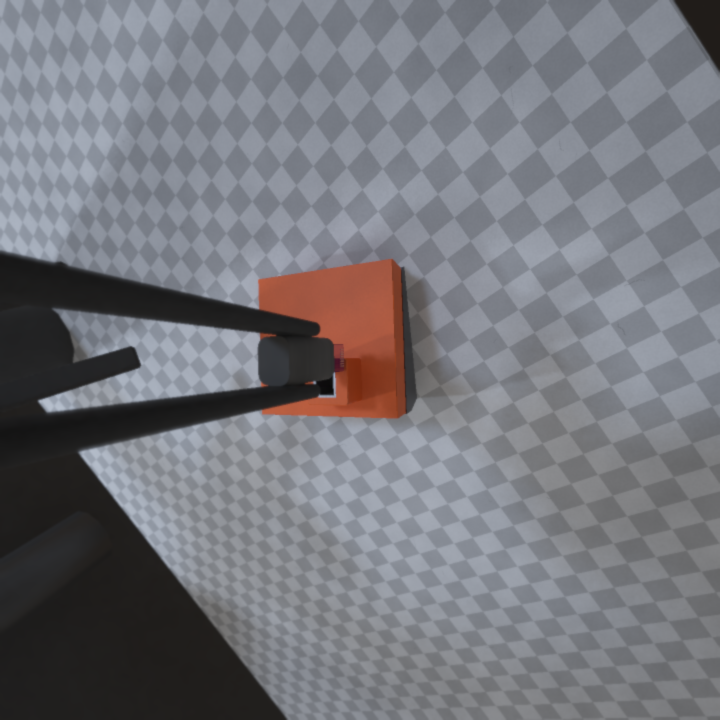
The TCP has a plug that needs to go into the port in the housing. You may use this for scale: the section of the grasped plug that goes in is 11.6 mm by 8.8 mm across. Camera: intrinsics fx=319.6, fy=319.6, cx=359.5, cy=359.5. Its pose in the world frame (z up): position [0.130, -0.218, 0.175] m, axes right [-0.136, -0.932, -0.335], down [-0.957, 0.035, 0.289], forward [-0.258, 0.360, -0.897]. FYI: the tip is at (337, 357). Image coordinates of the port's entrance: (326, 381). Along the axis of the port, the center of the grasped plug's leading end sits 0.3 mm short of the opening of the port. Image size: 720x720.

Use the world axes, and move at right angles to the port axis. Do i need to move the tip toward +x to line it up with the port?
No
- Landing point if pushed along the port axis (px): (337, 357)
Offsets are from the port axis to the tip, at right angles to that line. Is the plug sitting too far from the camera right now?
No
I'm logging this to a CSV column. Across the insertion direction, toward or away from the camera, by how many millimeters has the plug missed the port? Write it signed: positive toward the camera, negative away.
6.1
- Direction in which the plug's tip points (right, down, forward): [0.36, -0.03, 0.93]
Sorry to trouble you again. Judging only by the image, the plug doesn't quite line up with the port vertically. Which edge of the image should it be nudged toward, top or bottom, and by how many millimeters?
Bottom, 10.4 mm
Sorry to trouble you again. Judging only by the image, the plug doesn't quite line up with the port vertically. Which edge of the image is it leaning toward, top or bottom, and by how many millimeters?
Top, 10.4 mm
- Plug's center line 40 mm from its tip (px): (283, 360)
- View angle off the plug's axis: 25°
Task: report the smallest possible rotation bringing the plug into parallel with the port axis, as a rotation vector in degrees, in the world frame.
[0, 2, 0]
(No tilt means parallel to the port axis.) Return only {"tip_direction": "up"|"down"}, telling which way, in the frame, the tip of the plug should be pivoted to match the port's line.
{"tip_direction": "down"}
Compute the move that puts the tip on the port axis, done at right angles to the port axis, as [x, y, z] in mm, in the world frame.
[-10.1, 5.7, 3.1]
